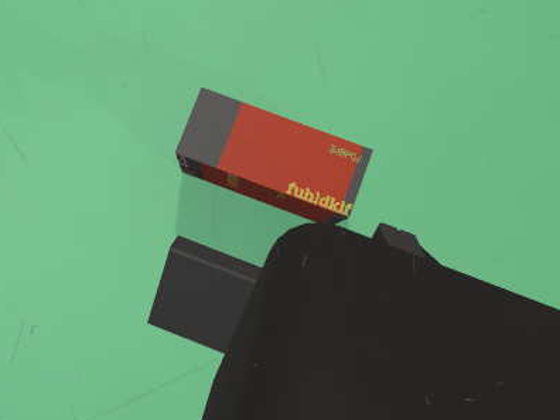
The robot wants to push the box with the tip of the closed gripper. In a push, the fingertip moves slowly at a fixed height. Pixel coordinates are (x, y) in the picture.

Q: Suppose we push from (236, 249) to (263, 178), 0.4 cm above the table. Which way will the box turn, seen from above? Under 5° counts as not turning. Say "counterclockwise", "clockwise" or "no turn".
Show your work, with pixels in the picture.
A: In the picture, it goes mostly up.
The center of mass is at (269, 162). Projected to the push's height, it's at (266, 168).
The push's line passes through the center of mass.
Pushing up, through the center of mass, slides it with almost no turn.
Answer: no turn
